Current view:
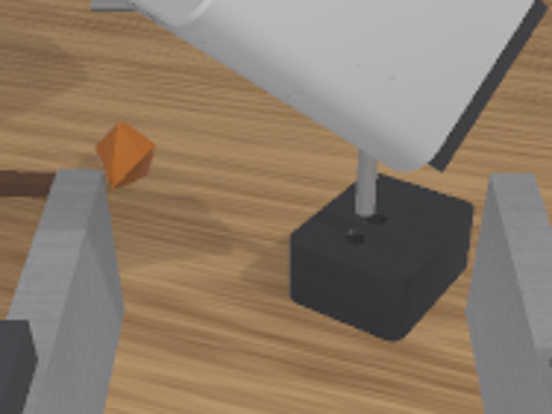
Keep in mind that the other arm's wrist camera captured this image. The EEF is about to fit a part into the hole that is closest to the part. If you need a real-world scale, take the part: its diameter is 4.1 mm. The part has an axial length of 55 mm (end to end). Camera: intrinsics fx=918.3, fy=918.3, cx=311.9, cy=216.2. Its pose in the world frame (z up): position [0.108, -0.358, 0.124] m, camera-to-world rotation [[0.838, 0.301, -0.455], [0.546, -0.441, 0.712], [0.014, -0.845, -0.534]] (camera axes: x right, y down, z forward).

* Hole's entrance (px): (355, 237)
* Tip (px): (365, 210)
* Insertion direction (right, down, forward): [-0.01, 0.85, 0.53]
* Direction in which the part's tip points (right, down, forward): [-0.01, 0.84, 0.54]
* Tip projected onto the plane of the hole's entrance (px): (363, 231)
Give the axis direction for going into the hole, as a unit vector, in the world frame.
[0.00, 0.00, -1.00]
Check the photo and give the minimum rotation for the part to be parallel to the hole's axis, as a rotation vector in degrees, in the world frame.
[0, 0, 0]
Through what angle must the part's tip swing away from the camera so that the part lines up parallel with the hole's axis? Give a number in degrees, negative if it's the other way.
0
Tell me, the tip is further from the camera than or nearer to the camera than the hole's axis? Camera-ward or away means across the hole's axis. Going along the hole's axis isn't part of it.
Further
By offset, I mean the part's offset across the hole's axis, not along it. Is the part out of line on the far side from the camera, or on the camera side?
On the far side from the camera, 2.3 mm.
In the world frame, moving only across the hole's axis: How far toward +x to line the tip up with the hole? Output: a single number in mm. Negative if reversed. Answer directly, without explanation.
-0.4
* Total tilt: 0 deg
